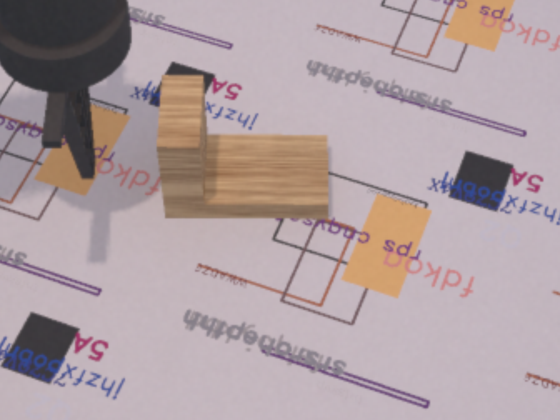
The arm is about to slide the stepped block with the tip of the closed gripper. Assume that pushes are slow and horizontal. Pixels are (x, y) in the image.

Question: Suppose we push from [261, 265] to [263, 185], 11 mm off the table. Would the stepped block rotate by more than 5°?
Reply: Yes
